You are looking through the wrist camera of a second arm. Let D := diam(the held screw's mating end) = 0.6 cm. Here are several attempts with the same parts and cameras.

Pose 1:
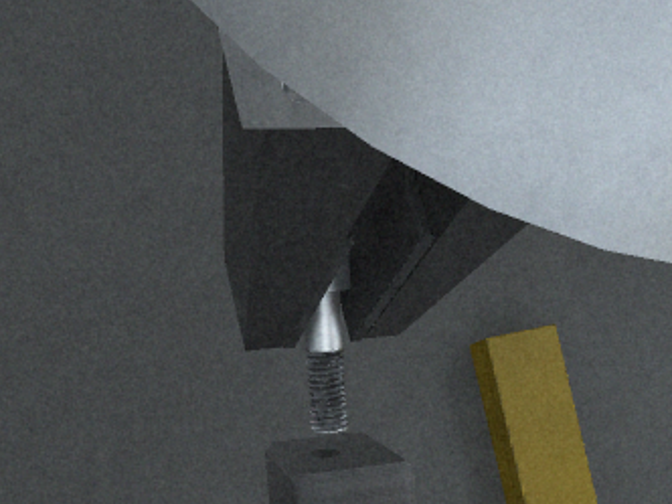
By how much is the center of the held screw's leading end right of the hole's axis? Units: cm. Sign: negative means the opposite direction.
0.18
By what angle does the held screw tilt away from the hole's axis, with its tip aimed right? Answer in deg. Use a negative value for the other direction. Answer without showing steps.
0
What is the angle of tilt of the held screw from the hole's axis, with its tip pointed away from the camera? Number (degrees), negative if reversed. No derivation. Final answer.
1
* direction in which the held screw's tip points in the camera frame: [0.06, 0.97, 0.24]

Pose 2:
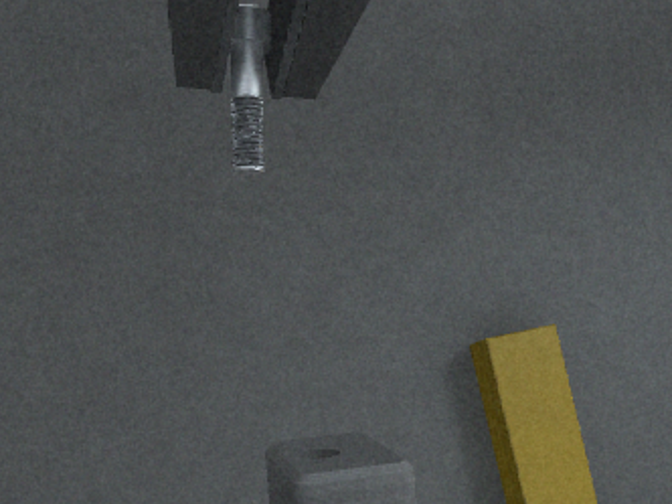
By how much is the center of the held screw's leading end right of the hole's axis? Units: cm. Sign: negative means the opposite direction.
-0.87
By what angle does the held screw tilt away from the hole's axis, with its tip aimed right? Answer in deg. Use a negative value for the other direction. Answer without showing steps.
-4
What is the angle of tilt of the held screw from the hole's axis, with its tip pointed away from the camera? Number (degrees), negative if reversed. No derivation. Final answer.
-7
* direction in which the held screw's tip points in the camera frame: [0.00, 1.00, 0.09]
